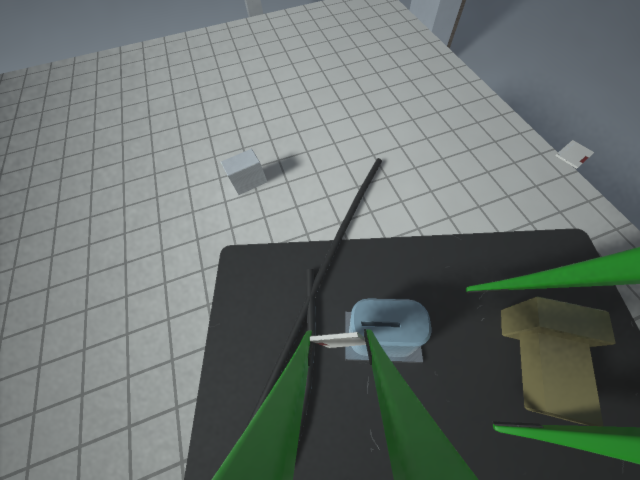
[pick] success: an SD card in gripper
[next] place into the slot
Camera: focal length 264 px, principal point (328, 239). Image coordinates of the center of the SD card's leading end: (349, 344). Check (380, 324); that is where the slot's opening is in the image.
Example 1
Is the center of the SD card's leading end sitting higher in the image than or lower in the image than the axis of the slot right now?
lower
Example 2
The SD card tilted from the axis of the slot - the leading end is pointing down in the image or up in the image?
up
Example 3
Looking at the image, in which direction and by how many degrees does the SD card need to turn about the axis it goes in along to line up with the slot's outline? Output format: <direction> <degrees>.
clockwise 4
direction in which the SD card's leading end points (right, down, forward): [0.30, 0.45, 0.84]
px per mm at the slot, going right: 1.6
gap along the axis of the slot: 11.8 mm
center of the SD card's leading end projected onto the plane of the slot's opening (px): (348, 348)
